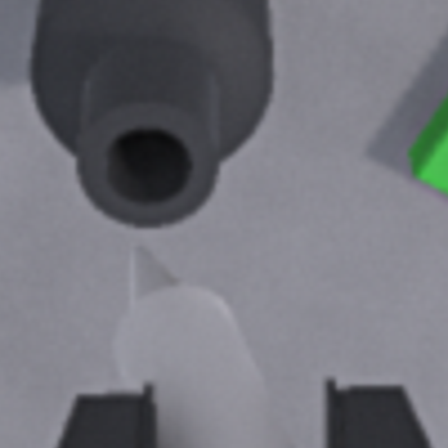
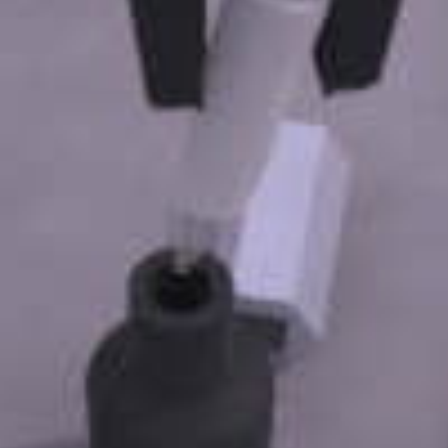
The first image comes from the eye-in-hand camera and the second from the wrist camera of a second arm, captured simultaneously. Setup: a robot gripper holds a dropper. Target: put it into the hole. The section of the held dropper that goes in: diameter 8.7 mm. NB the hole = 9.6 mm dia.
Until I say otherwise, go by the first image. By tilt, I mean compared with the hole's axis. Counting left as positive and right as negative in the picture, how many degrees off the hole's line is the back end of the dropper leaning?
-13.3°
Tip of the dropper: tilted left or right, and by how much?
Left by 13.3°
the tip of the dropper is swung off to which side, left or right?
left
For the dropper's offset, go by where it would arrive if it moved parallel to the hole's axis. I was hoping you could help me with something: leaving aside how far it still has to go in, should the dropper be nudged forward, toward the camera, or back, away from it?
forward
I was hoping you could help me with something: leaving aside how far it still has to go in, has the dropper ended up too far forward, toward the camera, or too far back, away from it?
back
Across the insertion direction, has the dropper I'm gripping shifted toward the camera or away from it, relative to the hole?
It has shifted away from the camera.
